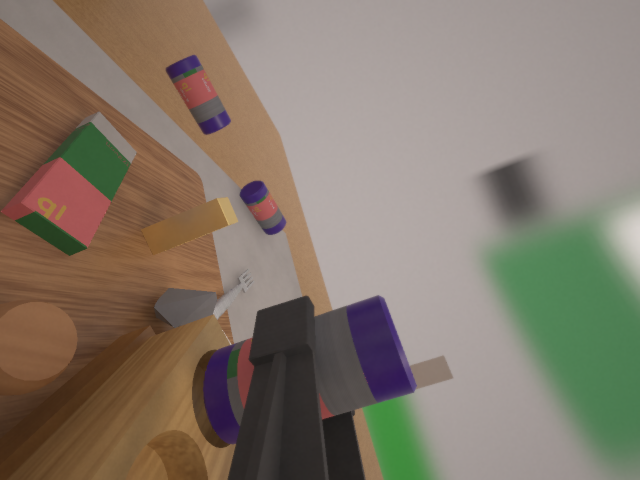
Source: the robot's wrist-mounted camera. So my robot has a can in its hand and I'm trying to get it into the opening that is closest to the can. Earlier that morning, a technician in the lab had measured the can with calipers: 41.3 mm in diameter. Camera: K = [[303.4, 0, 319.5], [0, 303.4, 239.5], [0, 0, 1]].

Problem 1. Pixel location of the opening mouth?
(220, 395)
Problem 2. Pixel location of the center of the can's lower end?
(227, 393)
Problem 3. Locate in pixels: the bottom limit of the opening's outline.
(228, 445)
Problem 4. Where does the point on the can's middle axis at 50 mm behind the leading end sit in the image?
(327, 362)
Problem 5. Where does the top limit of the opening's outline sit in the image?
(213, 349)
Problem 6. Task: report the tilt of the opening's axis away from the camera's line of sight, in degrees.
59 degrees
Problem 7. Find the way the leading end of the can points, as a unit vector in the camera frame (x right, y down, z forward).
[-0.93, 0.35, 0.13]
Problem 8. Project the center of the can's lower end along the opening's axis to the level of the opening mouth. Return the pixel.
(219, 396)
